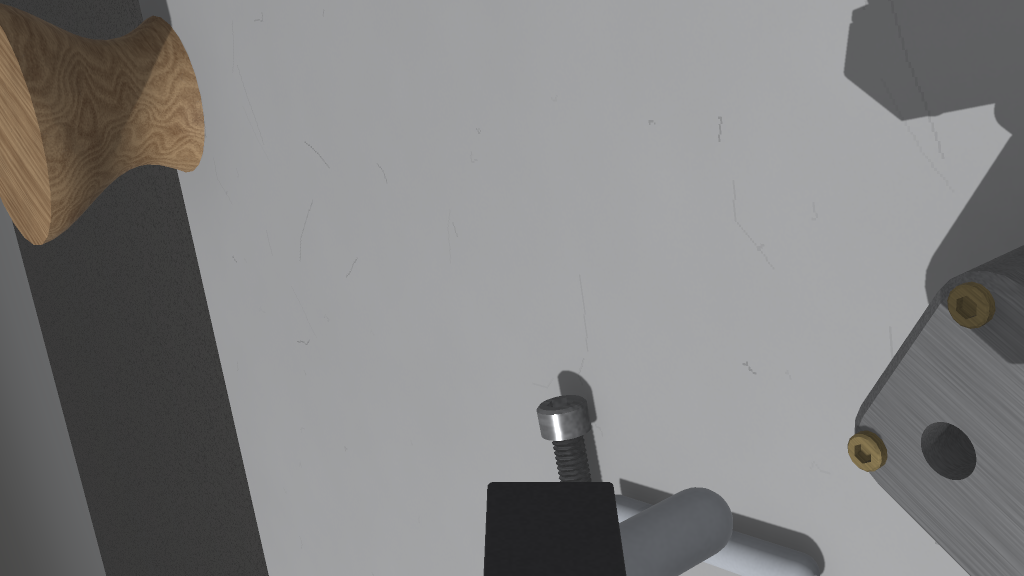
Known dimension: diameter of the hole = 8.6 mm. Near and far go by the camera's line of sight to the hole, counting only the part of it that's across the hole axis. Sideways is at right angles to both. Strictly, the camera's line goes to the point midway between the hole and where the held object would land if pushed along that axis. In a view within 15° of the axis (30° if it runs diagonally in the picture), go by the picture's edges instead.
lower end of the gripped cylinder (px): [721, 509]
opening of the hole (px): [948, 451]
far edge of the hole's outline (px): [927, 462]
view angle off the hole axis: 40°
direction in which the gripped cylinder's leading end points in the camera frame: [0.78, -0.27, 0.56]
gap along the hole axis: 40.4 mm
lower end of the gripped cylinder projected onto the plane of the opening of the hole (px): [913, 403]

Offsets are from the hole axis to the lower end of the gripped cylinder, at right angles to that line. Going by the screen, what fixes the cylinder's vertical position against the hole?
Bring it lower

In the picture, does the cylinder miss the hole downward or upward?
It misses upward in the picture.

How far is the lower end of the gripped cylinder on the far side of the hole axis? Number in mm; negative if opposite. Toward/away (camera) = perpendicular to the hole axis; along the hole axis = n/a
0.3
